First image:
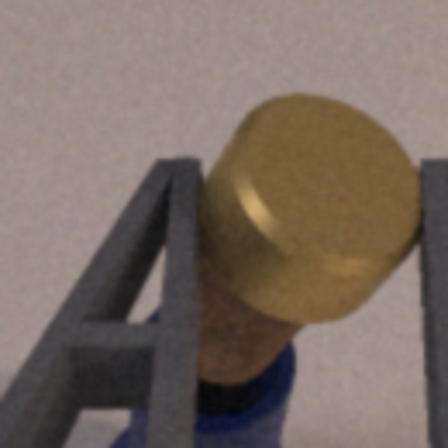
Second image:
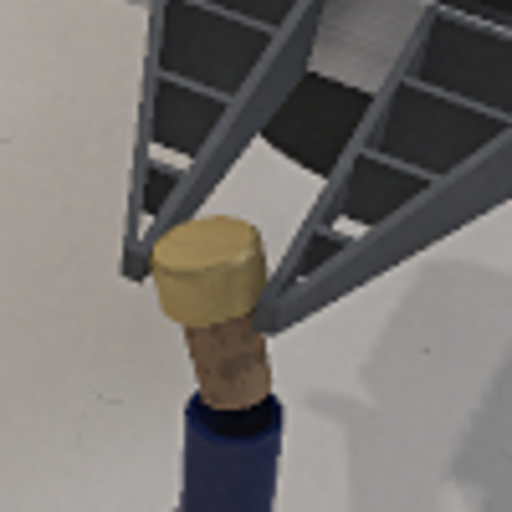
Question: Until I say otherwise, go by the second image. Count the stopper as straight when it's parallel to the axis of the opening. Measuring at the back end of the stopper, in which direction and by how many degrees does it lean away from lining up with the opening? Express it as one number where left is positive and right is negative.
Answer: +15°
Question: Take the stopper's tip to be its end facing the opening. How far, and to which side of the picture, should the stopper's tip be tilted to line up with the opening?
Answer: 15° to the left
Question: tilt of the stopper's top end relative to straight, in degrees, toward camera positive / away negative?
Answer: -7°
